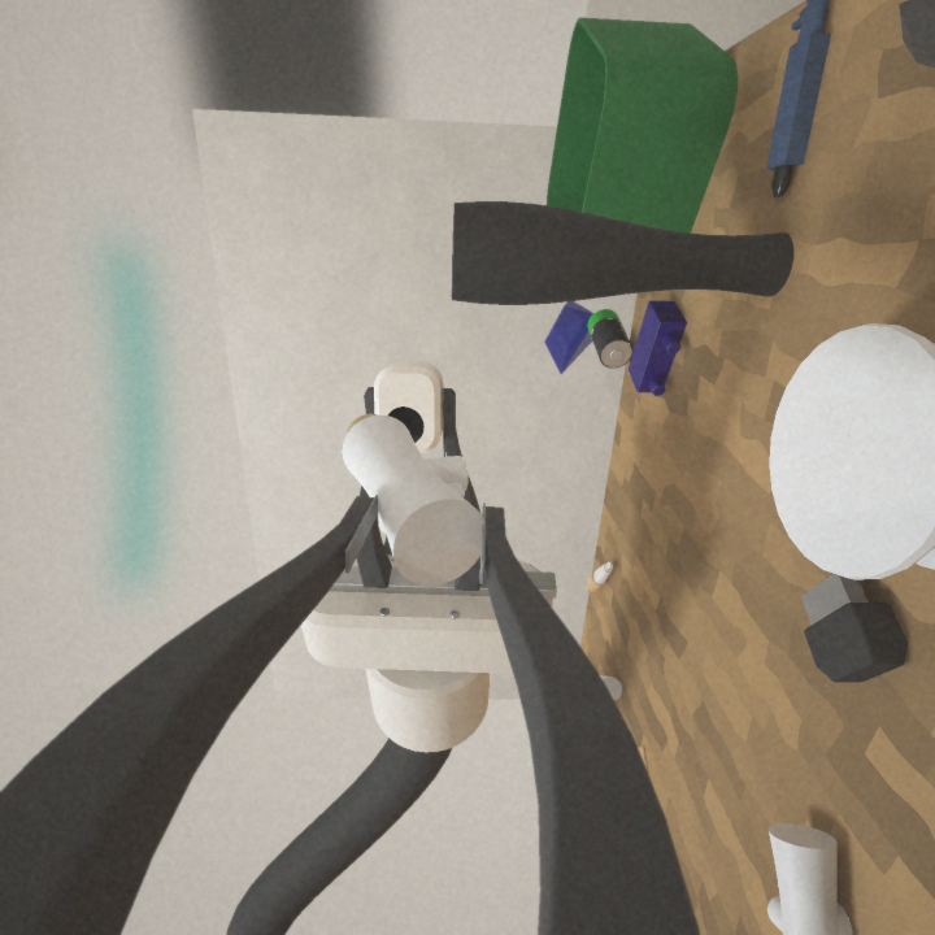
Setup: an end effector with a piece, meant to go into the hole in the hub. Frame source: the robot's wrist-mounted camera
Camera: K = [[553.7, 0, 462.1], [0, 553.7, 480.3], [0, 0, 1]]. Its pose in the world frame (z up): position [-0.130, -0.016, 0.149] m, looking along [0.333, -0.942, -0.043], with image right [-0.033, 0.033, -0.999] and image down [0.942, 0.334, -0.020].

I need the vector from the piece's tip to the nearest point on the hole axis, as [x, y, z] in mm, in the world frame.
[4.7, 0.5, -6.9]
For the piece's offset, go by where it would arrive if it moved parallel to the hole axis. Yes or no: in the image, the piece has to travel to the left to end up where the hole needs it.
No
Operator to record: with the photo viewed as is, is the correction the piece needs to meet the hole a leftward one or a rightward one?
Rightward
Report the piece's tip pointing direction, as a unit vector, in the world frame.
[-0.10, -0.93, 0.34]
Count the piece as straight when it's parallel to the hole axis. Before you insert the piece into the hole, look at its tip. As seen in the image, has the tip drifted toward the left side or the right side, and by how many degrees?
The left side, 24 degrees
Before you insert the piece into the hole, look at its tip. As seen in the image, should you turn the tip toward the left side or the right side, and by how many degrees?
The right side, 24 degrees
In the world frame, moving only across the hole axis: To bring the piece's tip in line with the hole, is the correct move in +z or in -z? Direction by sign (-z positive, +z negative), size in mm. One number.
+7
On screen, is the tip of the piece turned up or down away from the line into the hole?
up
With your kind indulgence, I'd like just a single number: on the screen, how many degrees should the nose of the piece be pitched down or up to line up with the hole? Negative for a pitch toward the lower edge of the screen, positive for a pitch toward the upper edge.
-7°
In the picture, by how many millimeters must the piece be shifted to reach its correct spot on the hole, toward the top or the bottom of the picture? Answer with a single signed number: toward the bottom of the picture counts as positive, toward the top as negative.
+5 mm
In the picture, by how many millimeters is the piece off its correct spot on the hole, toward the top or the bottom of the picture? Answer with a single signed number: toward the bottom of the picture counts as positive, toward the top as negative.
-5 mm
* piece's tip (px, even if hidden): (368, 435)
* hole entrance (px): (404, 426)
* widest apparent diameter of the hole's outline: 40 px
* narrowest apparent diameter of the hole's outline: 38 px
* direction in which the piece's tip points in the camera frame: [-0.37, -0.41, 0.83]
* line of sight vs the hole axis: 16 deg
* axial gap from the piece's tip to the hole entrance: 32 mm
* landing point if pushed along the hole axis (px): (386, 413)
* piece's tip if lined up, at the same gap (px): (390, 450)
